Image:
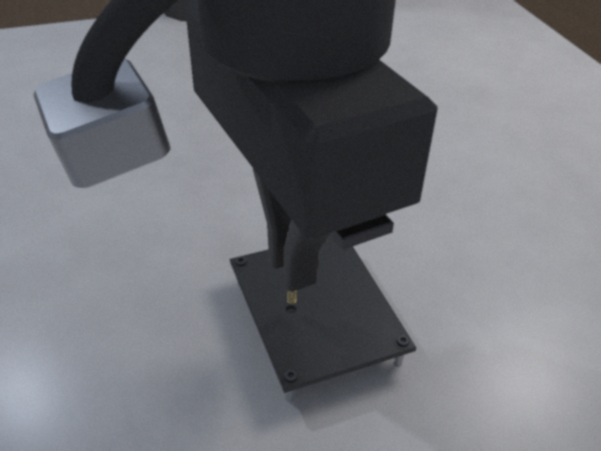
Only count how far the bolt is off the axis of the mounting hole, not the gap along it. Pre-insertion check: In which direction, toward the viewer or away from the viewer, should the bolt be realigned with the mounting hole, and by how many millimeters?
Away from the viewer, 1.7 mm
